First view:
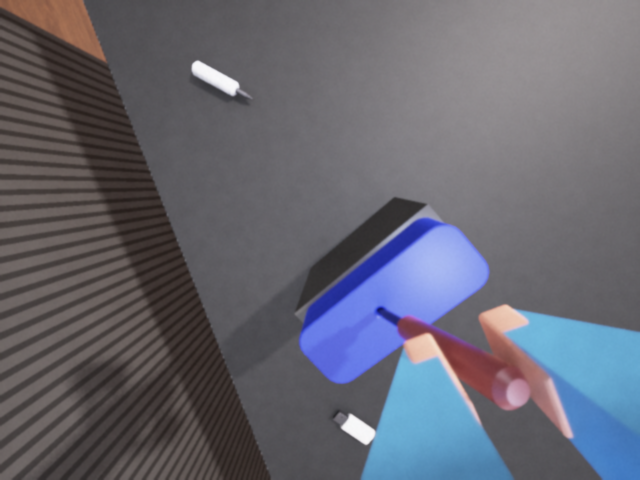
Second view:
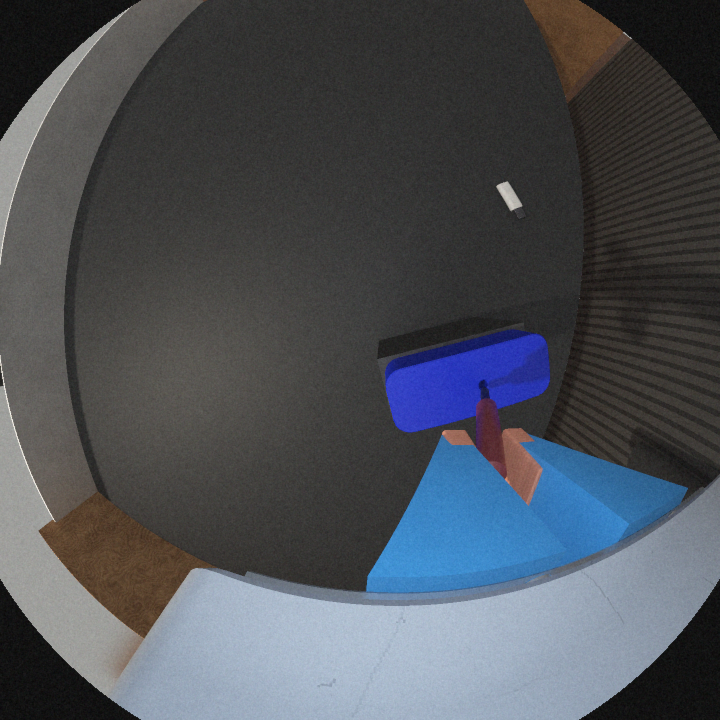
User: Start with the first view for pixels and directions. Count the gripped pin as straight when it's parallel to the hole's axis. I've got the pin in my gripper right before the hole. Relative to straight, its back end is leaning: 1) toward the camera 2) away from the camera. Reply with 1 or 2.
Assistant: 1
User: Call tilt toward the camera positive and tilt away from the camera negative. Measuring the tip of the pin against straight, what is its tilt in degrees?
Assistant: -7°
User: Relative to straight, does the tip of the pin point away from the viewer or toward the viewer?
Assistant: away
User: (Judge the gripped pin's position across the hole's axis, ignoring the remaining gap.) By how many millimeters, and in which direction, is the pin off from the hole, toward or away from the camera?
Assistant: 1.0 mm toward the camera
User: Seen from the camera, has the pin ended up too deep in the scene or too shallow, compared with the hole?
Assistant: Too shallow
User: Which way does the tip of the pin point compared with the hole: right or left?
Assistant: Left
